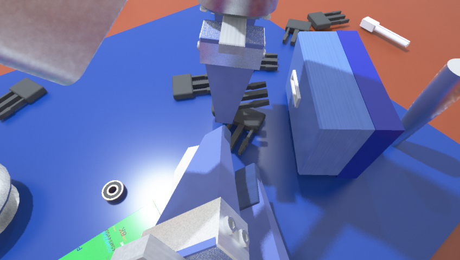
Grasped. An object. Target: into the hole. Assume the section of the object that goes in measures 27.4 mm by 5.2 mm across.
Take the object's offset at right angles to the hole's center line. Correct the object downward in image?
No

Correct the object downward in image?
No

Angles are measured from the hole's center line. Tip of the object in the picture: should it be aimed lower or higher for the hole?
lower

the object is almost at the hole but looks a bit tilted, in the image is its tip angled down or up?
its tip is angled up.

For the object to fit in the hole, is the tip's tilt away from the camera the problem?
No

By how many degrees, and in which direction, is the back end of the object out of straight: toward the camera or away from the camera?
4°, away from the camera

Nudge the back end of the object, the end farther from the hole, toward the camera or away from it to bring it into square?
Toward the camera
